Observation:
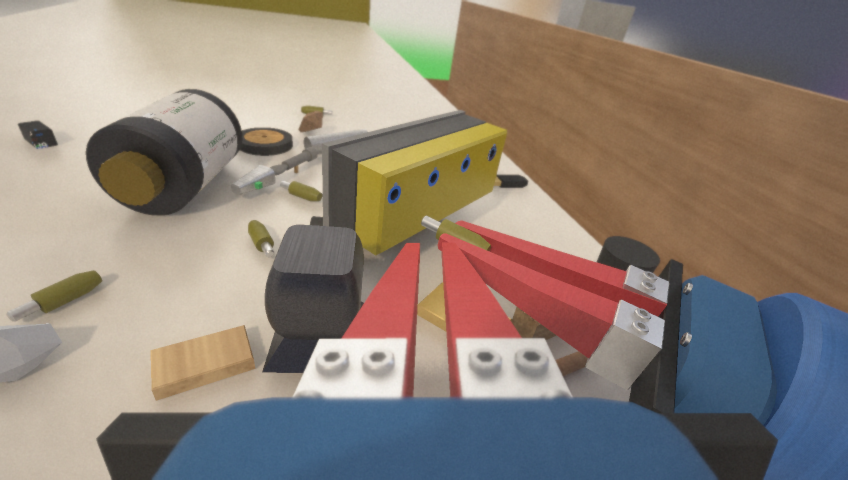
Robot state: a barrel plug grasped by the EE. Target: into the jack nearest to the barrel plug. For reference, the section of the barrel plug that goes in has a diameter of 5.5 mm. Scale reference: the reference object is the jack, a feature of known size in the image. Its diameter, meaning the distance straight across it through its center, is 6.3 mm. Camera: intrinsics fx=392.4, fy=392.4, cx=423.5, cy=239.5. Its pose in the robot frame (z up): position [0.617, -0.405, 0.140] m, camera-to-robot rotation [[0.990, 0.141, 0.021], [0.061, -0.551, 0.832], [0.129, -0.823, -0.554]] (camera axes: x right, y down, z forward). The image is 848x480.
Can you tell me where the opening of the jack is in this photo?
(394, 194)
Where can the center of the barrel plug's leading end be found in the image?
(422, 219)
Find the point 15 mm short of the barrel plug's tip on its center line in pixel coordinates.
(448, 232)
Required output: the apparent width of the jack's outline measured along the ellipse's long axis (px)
12
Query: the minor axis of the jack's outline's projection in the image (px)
7
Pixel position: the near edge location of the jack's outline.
(391, 192)
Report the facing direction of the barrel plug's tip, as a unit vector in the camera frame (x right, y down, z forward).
[-0.84, -0.43, 0.34]
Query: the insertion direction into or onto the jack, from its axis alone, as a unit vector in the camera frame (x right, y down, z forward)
[-0.77, -0.44, 0.47]
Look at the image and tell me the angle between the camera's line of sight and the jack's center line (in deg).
55
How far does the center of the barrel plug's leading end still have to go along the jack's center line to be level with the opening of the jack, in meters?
0.0191 m
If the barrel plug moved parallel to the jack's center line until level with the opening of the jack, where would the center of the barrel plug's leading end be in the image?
(395, 204)
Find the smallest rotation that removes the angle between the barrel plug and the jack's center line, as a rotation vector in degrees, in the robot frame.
[-2, -3, -8]
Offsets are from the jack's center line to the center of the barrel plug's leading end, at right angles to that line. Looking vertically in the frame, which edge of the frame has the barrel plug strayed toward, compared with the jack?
The bottom edge
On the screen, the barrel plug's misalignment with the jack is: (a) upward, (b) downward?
(b) downward
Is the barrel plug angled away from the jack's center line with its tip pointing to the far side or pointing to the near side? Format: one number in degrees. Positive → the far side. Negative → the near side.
-8
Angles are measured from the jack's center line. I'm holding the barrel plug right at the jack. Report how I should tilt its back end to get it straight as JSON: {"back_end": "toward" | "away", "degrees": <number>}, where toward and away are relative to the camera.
{"back_end": "toward", "degrees": 8}
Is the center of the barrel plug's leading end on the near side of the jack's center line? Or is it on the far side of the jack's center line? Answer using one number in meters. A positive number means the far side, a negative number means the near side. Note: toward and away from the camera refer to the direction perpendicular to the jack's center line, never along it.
+0.0048
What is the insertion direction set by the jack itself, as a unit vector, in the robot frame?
[-0.81, 0.58, 0.00]
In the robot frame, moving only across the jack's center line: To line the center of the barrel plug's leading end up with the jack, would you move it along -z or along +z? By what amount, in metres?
0.0065 m +z
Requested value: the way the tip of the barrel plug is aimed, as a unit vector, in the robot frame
[-0.88, 0.47, 0.06]
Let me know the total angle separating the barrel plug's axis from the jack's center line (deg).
8
